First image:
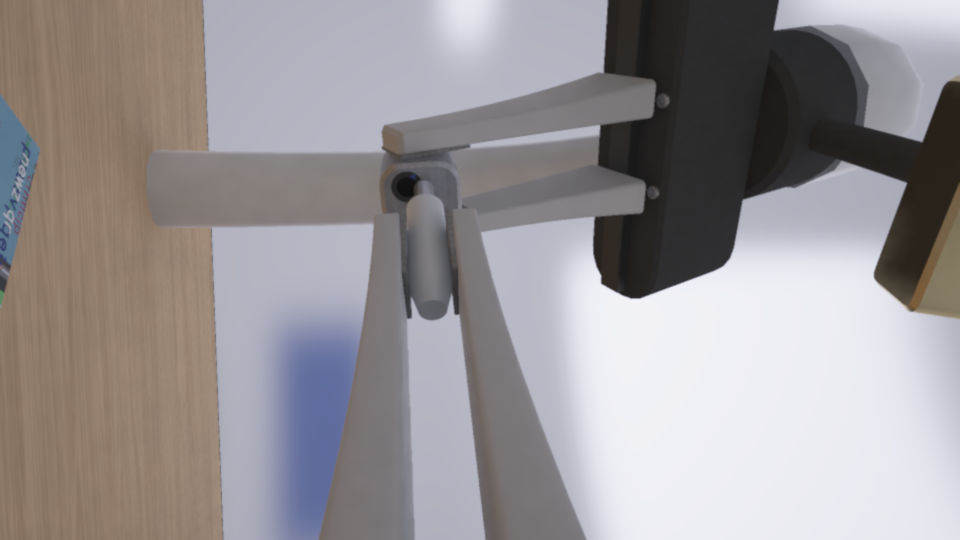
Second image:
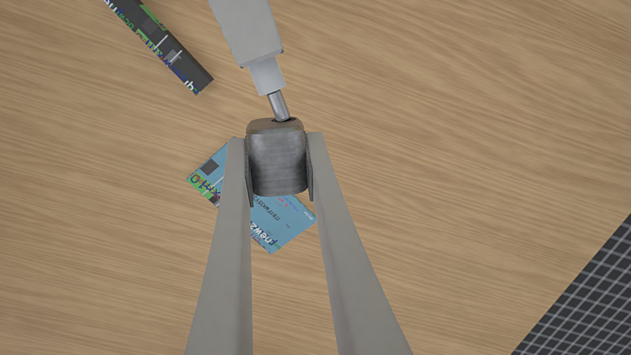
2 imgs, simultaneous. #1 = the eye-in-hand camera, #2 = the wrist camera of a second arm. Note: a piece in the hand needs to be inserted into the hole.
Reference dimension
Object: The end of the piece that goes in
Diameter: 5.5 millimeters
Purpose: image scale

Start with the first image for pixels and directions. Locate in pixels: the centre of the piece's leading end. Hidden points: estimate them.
[423, 186]
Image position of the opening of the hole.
[407, 187]
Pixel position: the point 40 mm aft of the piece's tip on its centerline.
[430, 281]
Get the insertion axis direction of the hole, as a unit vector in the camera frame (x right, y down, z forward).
[-0.13, -0.43, 0.89]
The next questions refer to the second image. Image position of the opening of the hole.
[283, 119]
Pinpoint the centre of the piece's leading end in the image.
[284, 119]
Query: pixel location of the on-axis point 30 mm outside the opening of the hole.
[276, 34]
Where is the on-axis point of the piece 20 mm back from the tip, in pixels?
[263, 65]
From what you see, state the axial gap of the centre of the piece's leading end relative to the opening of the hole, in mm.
1.0 mm
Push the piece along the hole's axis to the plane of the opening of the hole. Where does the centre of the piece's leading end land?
[284, 122]
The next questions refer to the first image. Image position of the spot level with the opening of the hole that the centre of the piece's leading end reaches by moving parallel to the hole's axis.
[423, 185]
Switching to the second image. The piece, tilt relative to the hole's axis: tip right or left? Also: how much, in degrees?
right, 17°
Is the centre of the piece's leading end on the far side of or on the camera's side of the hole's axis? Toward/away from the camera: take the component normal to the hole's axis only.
camera's side
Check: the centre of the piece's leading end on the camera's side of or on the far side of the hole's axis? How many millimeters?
camera's side, 4.7 mm
